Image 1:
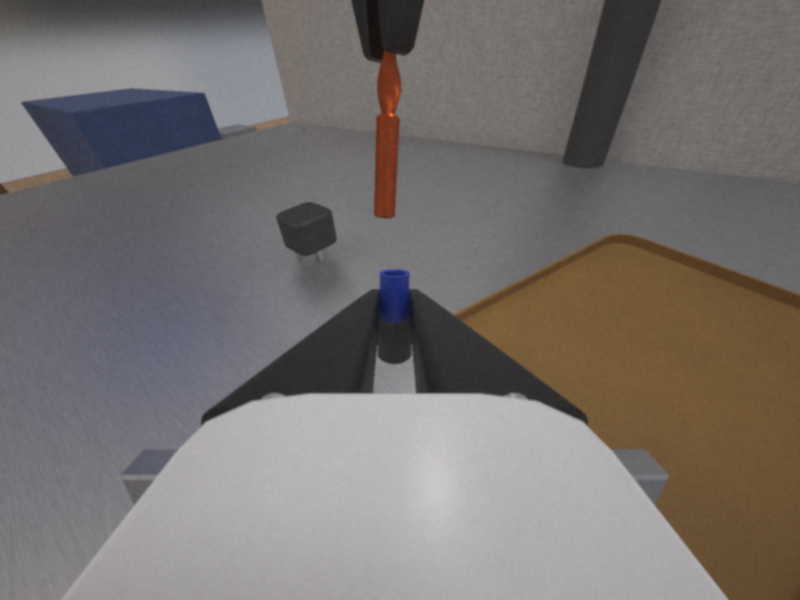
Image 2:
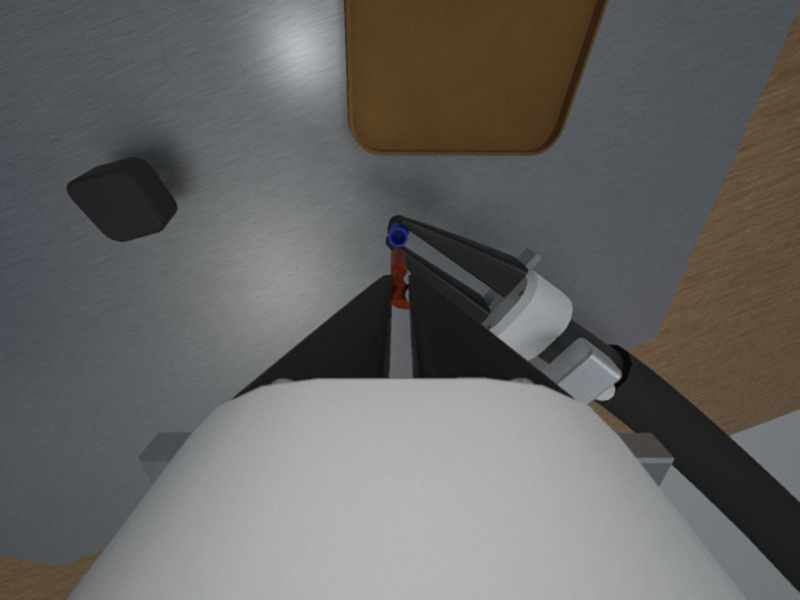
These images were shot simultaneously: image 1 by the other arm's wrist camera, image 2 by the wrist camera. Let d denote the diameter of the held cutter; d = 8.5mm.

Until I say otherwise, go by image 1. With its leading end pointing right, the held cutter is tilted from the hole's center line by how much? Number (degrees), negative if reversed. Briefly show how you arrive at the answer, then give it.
Leading end at x=384, y=217
50 mm back along its center line: x=390, y=63
If it were straight, that would be at x=382, y=62
The difference has a component of 7.2 px right
At about 2.99 px/mm, that's 7.2 / 2.99 = 2.4 mm
Its rear end leans asin(2.4 / 50) = 3° that way, so its leading end points left
Answer: -3
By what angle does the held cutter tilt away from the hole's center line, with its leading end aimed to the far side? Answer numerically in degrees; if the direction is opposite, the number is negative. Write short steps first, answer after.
If it were straight, the held cutter would be seen about 84° from end-on
It's seen about 84° from end-on
Its rear end leans 84 - 84 = 0°
Answer: 0
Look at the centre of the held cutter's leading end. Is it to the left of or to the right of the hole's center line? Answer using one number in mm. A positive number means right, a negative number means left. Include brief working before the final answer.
Leading end at x=384, y=217, hole at x=394, y=272
Gap along the axis ≈ 23.1 mm
Pushed straight in, it lands at x=384, y=274
Its miss has a component of 9.6 px left
Scale that way ≈ 2.36 px/mm
Offset = 9.6 / 2.36 = 4.1 mm
Answer: -4.1
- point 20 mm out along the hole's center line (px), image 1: x=394, y=224
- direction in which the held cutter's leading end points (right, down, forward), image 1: [-0.05, 0.93, 0.37]
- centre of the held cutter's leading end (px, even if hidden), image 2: x=397, y=254
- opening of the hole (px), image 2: x=398, y=237
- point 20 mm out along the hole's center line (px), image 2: x=398, y=245
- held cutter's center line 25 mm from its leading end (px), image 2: x=398, y=265
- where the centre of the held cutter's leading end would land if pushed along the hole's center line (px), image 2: x=397, y=244
